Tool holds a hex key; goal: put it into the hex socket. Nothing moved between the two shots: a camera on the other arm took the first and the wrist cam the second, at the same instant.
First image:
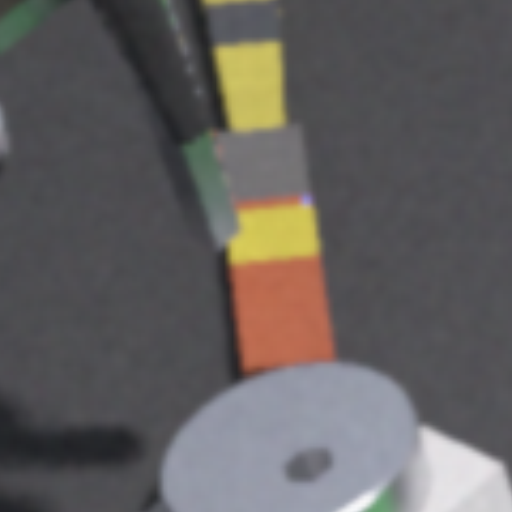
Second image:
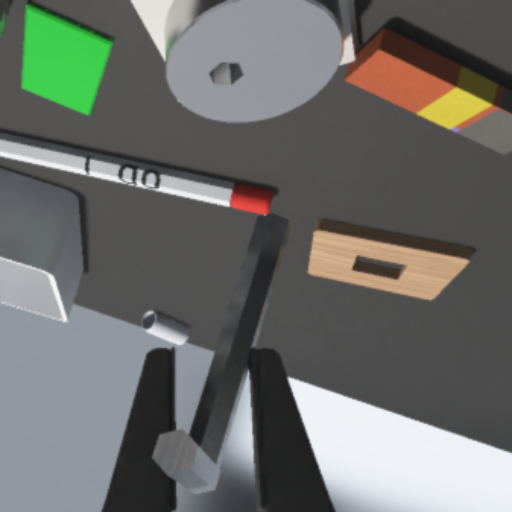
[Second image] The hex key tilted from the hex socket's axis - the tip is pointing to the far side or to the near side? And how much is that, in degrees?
Far side, 6 deg
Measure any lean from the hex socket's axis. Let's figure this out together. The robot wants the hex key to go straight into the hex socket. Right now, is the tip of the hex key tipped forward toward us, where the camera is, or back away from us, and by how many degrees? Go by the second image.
Back away from us, 6 degrees.
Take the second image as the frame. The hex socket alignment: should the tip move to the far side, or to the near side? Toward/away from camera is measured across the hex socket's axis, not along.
Near side
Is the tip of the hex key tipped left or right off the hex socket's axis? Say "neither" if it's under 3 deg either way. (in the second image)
Right
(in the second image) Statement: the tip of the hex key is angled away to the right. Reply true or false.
true
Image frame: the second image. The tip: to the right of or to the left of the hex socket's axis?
Right
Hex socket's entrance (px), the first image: (308, 465)
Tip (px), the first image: (215, 228)
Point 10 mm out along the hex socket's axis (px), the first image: (284, 401)
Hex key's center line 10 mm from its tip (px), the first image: (196, 171)
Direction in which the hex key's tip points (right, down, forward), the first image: [0.15, 0.37, 0.92]
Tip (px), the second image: (274, 221)
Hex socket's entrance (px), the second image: (226, 74)
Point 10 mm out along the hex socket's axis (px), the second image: (230, 119)
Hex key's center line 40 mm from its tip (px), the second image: (209, 433)
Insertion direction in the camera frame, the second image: [-0.04, -0.97, 0.24]
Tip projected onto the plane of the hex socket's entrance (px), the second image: (259, 73)
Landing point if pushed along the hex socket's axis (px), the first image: (293, 436)
